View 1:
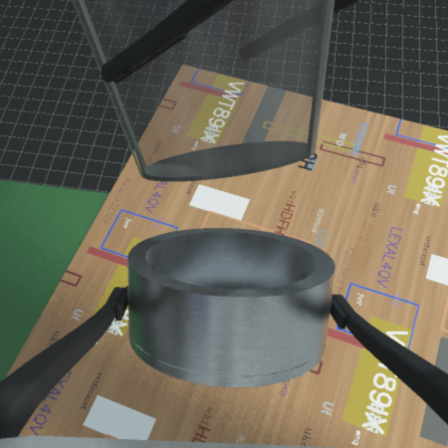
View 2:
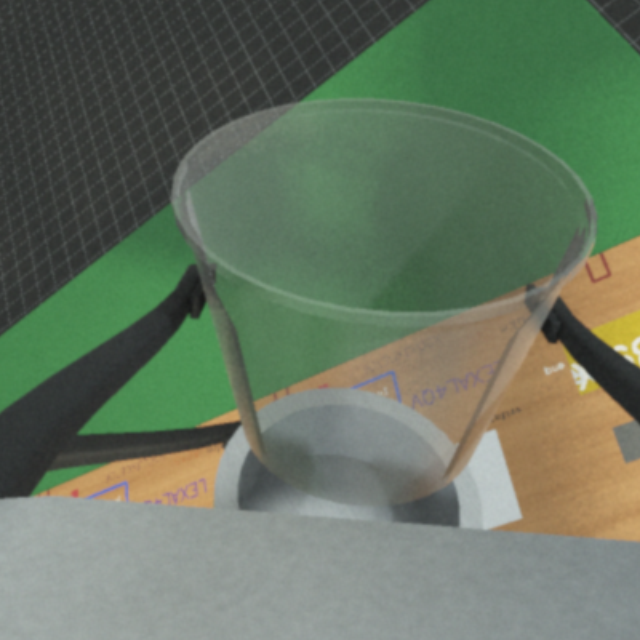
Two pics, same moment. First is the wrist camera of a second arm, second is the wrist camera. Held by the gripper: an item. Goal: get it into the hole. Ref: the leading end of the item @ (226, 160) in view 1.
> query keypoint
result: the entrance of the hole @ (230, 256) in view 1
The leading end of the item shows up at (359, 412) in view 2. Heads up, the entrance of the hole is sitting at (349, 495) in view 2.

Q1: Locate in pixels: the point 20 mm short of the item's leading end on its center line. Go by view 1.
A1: (217, 89)
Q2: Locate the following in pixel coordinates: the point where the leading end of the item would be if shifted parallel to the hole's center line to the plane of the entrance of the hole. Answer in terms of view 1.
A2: (222, 257)
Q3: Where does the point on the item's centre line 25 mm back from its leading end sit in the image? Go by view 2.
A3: (368, 320)
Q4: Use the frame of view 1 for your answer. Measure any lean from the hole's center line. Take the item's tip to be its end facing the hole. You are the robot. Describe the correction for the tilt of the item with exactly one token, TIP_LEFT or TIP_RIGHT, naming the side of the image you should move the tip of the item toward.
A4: TIP_LEFT
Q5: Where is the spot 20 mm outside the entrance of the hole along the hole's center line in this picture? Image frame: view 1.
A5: (233, 193)
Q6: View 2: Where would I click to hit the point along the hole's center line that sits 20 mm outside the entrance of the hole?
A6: (362, 446)
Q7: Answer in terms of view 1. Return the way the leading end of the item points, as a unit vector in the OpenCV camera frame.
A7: [0.15, 0.93, 0.33]
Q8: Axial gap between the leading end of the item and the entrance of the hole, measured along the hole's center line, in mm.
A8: 29.9 mm
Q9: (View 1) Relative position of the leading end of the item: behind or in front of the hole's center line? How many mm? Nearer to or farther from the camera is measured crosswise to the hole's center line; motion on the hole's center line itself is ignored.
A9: 1.3 mm in front
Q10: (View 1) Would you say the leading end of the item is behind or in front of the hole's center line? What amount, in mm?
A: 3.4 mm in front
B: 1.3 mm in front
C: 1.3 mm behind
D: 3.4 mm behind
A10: B
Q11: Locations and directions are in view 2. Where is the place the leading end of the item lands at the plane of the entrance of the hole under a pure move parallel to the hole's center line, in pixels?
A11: (339, 488)
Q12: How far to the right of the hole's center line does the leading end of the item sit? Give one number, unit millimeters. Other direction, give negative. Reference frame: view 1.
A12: -2.5
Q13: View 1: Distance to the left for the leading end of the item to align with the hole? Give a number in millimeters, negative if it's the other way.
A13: -2.5
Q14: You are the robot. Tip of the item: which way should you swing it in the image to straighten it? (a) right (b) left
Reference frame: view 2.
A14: b
